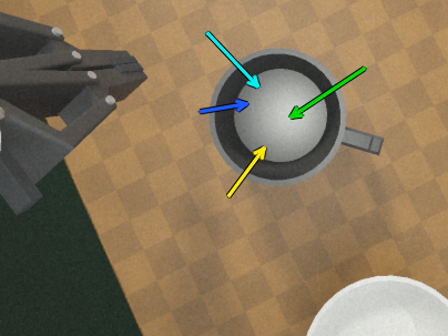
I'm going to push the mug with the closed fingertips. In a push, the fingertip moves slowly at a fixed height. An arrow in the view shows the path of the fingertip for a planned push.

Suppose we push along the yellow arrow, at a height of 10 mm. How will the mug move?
It slides along with almost no turn.

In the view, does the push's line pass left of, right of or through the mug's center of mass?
Through it

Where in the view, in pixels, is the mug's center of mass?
[287, 117]

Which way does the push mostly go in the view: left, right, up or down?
up

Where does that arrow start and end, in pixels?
From [229, 195] to [263, 148]
